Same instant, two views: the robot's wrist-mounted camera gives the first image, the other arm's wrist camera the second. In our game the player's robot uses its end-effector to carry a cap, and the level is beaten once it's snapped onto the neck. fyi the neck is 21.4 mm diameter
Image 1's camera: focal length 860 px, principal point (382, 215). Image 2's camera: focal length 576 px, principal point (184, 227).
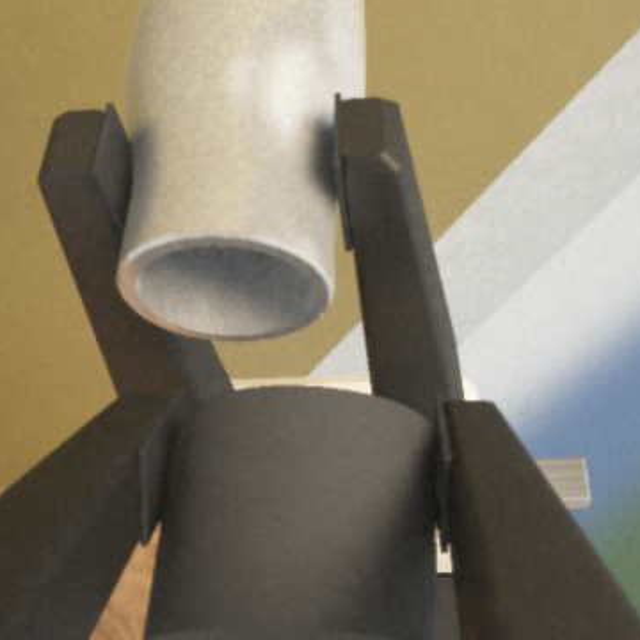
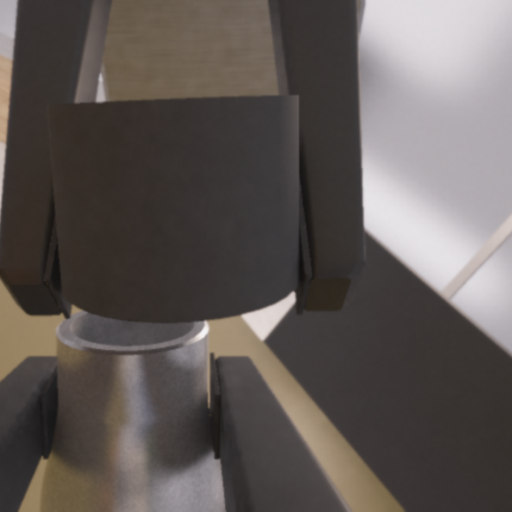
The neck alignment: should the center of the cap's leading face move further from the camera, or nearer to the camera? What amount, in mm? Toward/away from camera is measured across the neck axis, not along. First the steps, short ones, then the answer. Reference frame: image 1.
Image 1: leading end at (306, 433), neck at (226, 294)
Image 2: leading end at (180, 281), neck at (132, 323)
Let g be the gap along the axis, d the offset away from image 1's camera, and s the offset to the right in image 1
s ≈ 9.1 mm
In image 1 it looks 13.8 mm out along the axis: 0.87 g + 0.5 d - 0.03 s = 13.8
In image 2 it looks 4.7 mm out along the axis: 0.95 g - 0.31 d - 0.09 s = 4.7
Solving: g = 9.6 mm, d = 11.5 mm
Final answer: Nearer, 11.5 mm
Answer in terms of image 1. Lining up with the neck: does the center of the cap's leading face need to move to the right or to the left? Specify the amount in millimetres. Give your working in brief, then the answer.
Leading end at (306, 433), neck at (226, 294)
Gap along the axis ≈ 9.6 mm
Pushed straight on, it lands at (309, 351)
Its miss has a component of 86.6 px to the right
Scale that way ≈ 9.5 px/mm
Offset = 86.6 / 9.5 = 9.1 mm
Final answer: Left, 9.1 mm
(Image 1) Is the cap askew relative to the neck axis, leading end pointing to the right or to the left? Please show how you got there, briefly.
Leading end at (306, 433)
10 mm back along its center line: (300, 531)
If it were straight, that would be at (303, 530)
The difference has a component of 3.1 px to the left
At about 10.11 px/mm, that's 3.1 / 10.11 = 0.3 mm
Its tail end leans asin(0.3 / 10) = 2° that way, so its leading end points to the right
Final answer: Right
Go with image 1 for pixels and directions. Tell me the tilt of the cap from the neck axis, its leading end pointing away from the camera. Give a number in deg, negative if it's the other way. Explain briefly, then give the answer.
If it were straight, the cap would be seen about 69° from end-on
It's seen about 71° from end-on
Its tail end leans 71 - 69 = 2° further from the camera, so its leading end points nearer to the camera
Final answer: -2
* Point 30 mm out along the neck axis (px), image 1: (193, 620)
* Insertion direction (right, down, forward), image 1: [-0.02, -0.81, 0.58]
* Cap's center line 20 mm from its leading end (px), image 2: (173, 107)
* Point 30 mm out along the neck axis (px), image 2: (129, 108)
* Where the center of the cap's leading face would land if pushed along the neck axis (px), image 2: (180, 359)
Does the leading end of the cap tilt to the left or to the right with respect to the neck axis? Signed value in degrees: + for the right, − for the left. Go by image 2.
2
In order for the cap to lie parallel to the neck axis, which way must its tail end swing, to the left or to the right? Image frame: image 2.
Right
